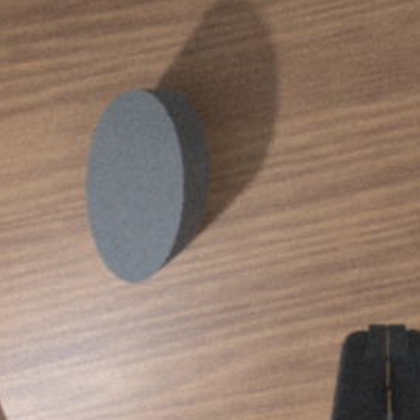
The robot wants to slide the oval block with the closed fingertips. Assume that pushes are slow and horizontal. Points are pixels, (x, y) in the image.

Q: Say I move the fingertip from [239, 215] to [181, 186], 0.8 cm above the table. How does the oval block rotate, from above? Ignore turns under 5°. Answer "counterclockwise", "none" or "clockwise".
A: none
